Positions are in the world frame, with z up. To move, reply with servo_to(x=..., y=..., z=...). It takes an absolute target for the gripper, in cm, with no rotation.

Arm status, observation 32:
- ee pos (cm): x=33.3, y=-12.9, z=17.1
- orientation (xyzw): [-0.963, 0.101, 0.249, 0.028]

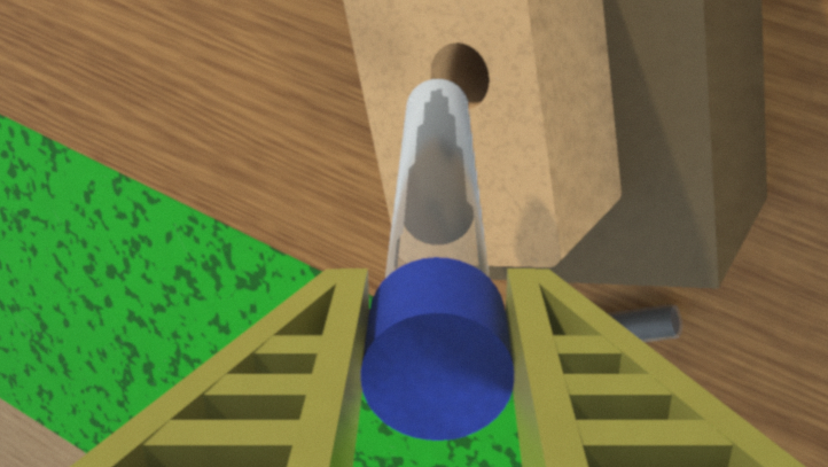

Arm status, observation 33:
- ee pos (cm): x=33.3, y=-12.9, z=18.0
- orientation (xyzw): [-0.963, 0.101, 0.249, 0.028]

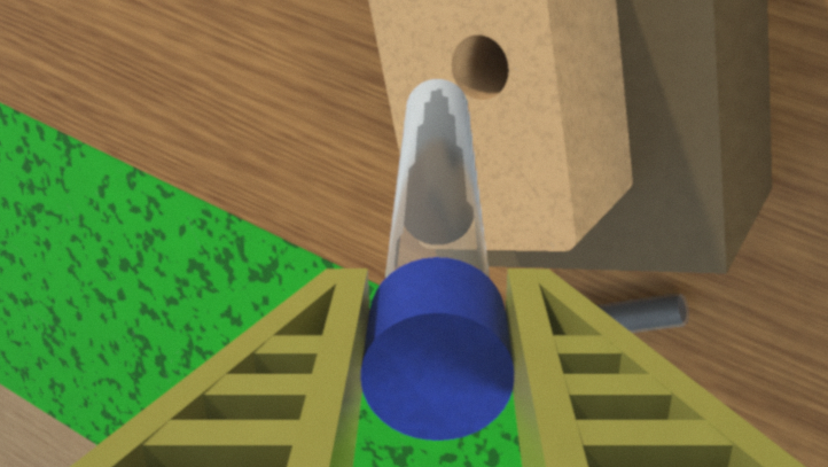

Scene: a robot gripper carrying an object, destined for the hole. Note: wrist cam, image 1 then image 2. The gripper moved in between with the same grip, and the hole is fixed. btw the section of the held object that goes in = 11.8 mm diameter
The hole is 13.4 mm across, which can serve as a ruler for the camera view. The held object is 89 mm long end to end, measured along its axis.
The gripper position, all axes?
x=33.3, y=-12.9, z=18.0
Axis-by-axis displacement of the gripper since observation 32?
x=0.0, y=0.0, z=0.9
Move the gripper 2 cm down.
servo_to(x=33.3, y=-12.9, z=16.0)
